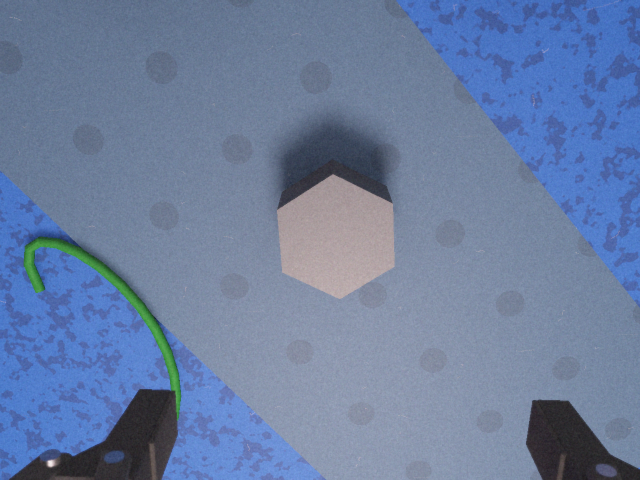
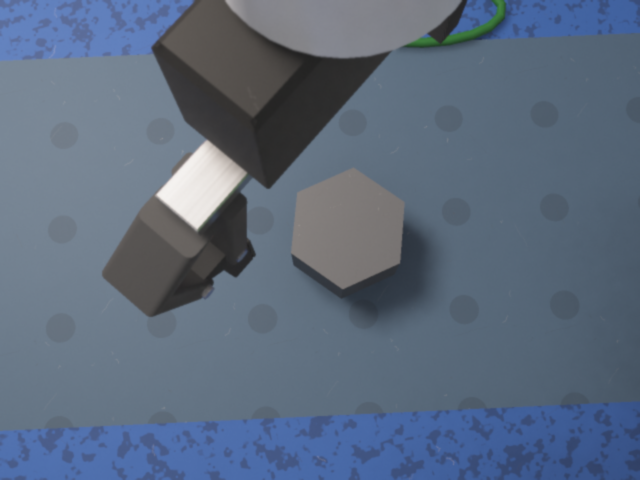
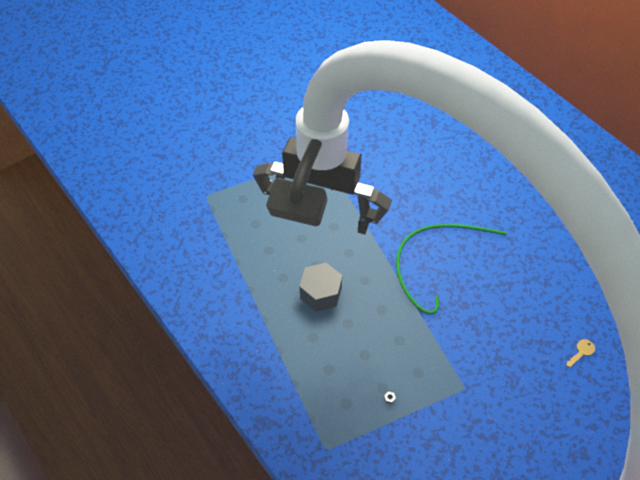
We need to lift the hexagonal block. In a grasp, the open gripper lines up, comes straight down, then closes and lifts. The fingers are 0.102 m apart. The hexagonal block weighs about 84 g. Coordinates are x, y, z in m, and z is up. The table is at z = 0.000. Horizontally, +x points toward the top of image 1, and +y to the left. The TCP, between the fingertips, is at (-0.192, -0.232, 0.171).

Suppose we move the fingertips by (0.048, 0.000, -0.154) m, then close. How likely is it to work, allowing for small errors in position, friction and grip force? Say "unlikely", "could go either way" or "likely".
unlikely
